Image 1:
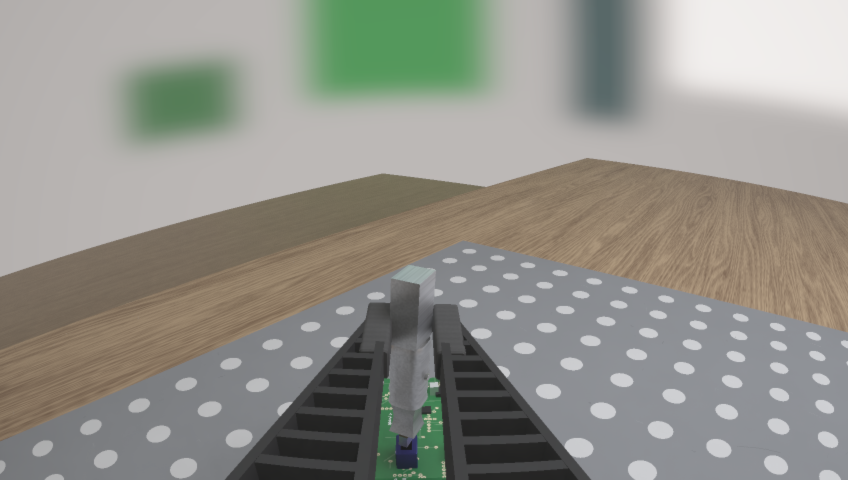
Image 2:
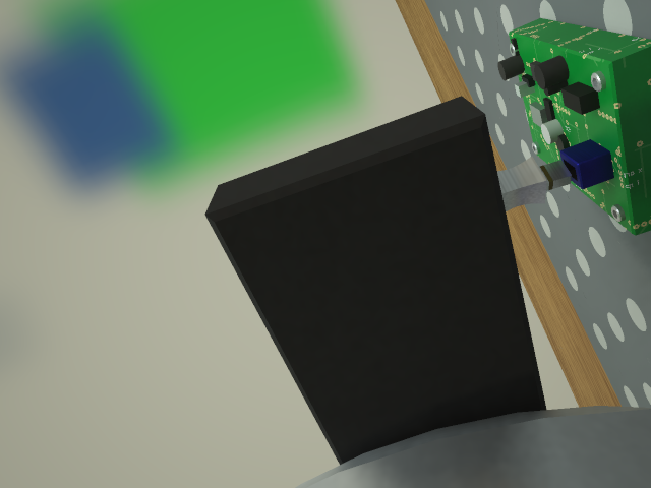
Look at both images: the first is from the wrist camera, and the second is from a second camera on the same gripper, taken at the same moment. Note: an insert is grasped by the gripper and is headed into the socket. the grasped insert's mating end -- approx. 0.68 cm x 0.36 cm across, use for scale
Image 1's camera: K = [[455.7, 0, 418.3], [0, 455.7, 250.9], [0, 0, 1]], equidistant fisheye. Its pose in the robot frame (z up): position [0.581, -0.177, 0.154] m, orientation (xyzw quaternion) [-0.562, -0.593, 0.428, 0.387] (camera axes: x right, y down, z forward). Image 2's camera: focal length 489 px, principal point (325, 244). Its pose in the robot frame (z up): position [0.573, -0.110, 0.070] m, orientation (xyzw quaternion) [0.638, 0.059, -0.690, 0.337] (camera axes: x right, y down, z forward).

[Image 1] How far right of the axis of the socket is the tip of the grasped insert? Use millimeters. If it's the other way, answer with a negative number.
0.0
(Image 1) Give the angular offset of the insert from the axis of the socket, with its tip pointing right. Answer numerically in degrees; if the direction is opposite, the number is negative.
-4
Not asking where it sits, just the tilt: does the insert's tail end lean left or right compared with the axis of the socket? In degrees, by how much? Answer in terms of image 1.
4° right
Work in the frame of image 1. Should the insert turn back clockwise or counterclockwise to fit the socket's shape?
counterclockwise
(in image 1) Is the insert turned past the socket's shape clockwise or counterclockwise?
clockwise
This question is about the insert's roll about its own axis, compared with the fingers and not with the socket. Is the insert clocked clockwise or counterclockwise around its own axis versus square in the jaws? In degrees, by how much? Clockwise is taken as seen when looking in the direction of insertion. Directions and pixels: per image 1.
24° clockwise
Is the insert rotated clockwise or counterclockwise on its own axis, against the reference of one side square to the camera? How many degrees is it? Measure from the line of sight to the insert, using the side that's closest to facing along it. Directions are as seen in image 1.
23° clockwise
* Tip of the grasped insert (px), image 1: (406, 441)
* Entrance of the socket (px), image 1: (406, 443)
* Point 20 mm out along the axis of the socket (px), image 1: (404, 406)
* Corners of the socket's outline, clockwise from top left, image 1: (401, 437), (412, 437), (412, 450), (400, 450)
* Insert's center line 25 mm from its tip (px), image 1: (408, 393)
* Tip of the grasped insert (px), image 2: (566, 171)
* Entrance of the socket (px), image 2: (570, 170)
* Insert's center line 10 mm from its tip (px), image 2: (531, 182)
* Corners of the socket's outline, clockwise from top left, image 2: (563, 158), (575, 167), (577, 181), (565, 172)
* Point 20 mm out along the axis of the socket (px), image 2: (503, 195)
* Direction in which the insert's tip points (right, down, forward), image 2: [0.95, -0.29, -0.15]
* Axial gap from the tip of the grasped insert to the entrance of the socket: 1.2 mm
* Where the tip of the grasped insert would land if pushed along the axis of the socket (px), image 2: (570, 170)
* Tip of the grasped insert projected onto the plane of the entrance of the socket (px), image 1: (406, 443)
